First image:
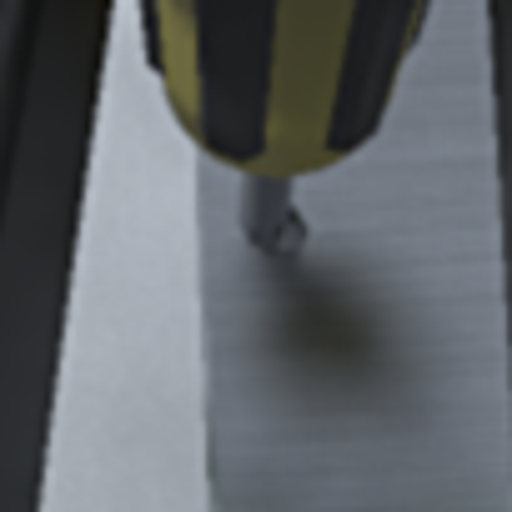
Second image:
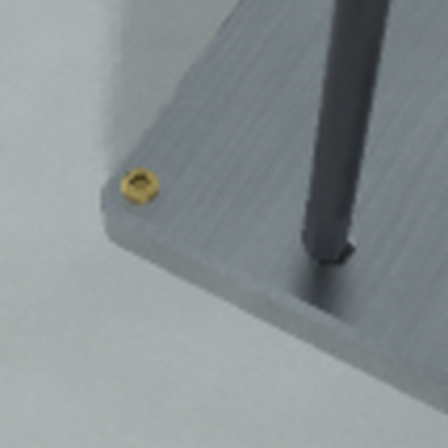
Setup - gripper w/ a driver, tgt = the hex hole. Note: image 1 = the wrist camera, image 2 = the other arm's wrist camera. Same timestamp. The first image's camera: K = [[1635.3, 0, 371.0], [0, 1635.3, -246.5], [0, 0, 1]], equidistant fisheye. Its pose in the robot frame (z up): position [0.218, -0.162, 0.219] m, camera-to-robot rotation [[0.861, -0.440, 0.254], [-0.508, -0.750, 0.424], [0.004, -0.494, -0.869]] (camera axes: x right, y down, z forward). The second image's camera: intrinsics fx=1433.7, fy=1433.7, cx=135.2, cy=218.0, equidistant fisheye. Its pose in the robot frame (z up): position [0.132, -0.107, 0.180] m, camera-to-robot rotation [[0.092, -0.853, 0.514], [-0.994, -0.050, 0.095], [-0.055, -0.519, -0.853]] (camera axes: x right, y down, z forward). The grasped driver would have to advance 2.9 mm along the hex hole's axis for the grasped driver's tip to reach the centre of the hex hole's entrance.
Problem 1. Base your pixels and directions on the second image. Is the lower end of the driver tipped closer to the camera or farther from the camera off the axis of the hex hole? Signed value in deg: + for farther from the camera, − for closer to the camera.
-4
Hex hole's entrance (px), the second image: (330, 244)
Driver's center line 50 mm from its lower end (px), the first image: (273, 109)
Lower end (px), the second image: (323, 244)
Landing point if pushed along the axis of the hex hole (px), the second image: (322, 255)
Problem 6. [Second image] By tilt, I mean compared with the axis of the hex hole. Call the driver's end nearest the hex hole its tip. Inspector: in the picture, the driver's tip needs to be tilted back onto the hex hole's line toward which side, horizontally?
Right
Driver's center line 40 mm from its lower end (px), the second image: (355, 46)
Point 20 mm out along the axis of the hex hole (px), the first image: (271, 193)
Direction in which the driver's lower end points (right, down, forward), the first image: [-0.08, 0.50, 0.86]
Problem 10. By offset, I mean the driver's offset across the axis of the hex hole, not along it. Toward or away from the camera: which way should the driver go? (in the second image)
Away from the camera
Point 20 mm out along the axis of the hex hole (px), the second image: (339, 164)
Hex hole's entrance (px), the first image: (279, 230)
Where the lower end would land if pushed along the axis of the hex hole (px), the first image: (263, 230)
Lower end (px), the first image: (262, 225)
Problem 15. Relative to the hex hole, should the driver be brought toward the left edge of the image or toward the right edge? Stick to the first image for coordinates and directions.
It should be brought toward the right edge.
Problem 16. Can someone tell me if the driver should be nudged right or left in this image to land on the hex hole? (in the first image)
It should be nudged right.
